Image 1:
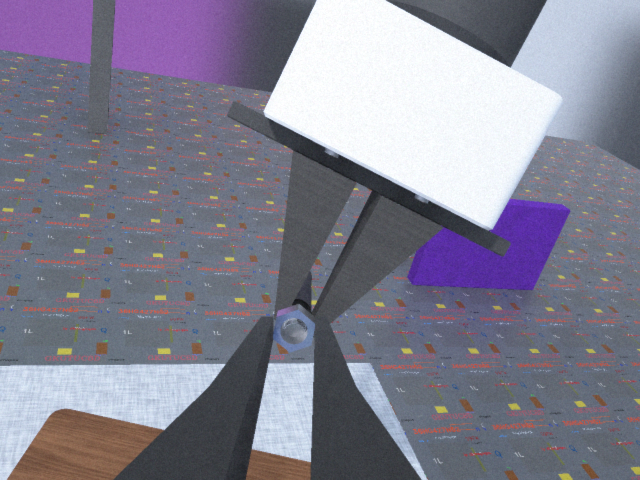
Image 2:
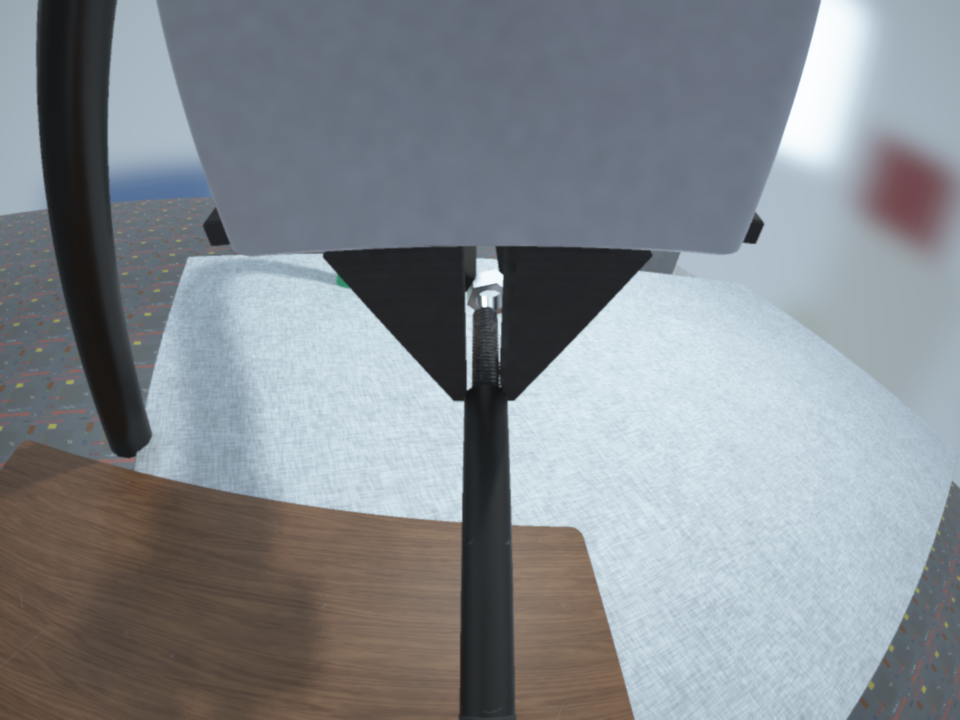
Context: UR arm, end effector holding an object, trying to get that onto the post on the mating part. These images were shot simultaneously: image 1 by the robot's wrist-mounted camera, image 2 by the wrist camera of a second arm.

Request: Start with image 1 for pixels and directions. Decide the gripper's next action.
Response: Tilt the object's rear end 5° toward the top of the picture, pivoting on its leading end. Move the object 4 mm toward the bottom of the picture. Then push it straight on.
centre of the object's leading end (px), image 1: [294, 324]
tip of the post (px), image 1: [294, 334]
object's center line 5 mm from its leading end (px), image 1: [294, 329]
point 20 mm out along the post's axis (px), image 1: [292, 351]
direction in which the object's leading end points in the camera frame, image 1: [0.00, -0.18, 0.98]
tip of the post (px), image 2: [485, 314]
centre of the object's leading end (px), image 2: [489, 301]
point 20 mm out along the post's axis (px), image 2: [484, 271]
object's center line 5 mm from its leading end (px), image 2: [489, 290]
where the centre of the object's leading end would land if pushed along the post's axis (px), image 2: [490, 306]
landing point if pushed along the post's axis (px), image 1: [295, 322]
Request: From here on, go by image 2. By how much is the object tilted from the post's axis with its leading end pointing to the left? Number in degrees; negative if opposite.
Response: -1
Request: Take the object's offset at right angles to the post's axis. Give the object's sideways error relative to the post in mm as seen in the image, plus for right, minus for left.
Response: +2 mm
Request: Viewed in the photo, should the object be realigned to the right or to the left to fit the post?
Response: Left
